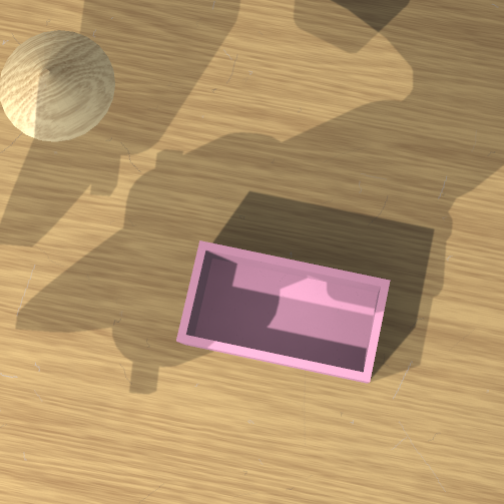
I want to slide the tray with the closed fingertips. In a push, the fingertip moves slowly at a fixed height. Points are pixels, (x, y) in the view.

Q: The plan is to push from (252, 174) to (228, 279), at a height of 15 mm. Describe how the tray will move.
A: It slides, and turns counterclockwise by about 20° (seen from above).
